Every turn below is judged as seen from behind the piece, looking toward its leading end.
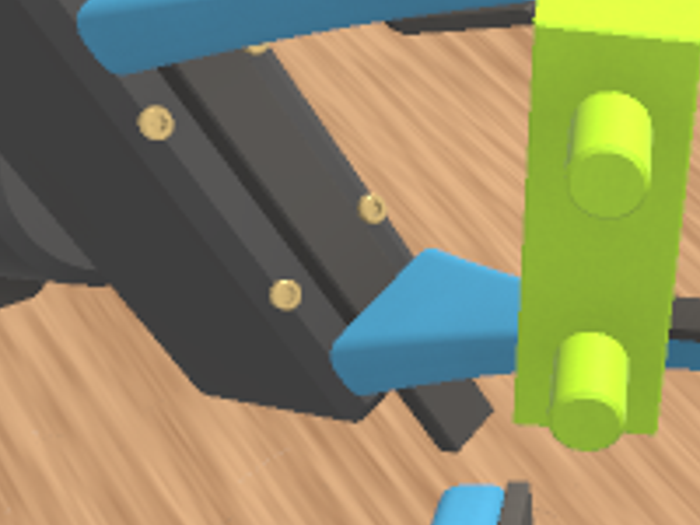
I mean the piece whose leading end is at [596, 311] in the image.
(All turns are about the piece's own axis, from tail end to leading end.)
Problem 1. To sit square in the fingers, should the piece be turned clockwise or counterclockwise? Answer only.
Clockwise
